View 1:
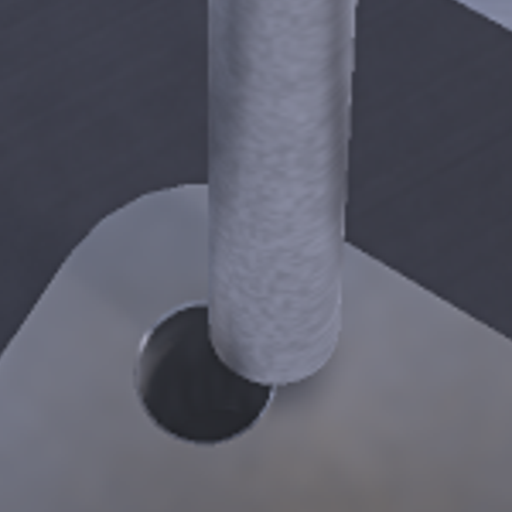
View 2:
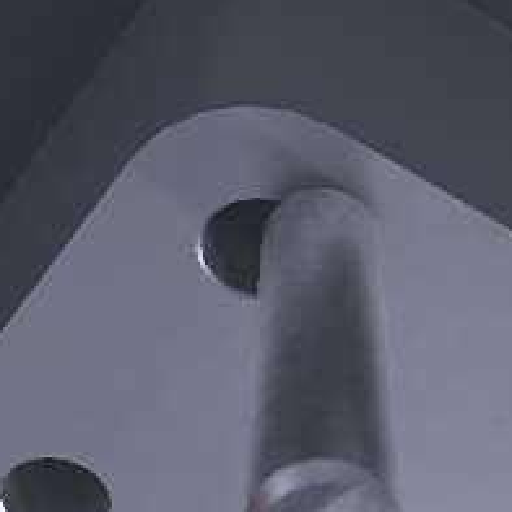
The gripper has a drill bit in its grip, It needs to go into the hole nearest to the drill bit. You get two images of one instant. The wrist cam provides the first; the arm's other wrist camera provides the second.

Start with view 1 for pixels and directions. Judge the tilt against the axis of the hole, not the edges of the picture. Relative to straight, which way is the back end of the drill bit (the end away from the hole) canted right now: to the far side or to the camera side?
Far side
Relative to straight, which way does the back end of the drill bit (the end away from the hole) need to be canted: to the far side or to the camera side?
Camera side
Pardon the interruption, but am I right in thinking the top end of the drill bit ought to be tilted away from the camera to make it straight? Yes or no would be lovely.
No
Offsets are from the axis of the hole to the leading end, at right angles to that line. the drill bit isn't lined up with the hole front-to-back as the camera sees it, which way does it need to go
forward, toward the camera
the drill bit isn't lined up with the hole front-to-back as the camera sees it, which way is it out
back, away from the camera
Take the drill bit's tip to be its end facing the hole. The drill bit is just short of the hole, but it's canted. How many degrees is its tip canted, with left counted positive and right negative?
+3.8°
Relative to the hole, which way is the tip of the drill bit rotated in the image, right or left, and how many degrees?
Left, 3.8 degrees
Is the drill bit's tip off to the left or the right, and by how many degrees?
The left, 3.8°
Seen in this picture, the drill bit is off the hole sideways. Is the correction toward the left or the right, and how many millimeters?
Toward the left, 4.4 mm
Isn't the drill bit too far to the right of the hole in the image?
Yes
